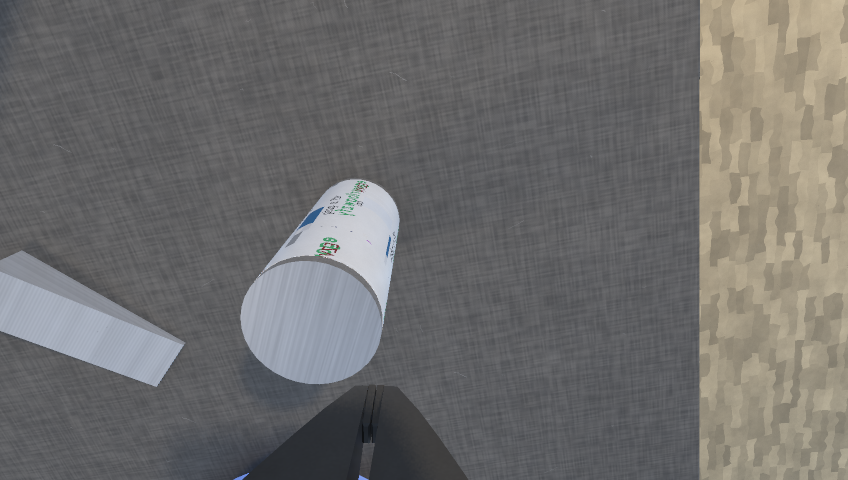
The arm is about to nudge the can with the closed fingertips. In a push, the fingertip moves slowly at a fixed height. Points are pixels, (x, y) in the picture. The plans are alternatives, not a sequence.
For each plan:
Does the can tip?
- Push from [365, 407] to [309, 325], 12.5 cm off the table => Yes
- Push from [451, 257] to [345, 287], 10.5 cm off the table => Yes
